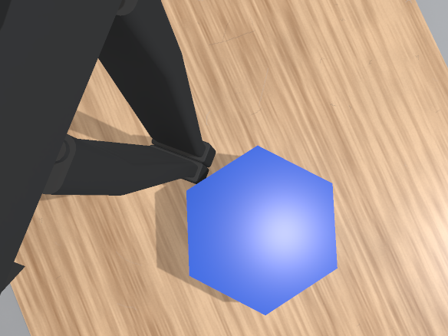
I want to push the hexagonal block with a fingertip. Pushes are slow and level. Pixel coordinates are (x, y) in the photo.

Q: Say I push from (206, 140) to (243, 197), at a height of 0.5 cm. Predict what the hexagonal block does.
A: It slides along with almost no turn.
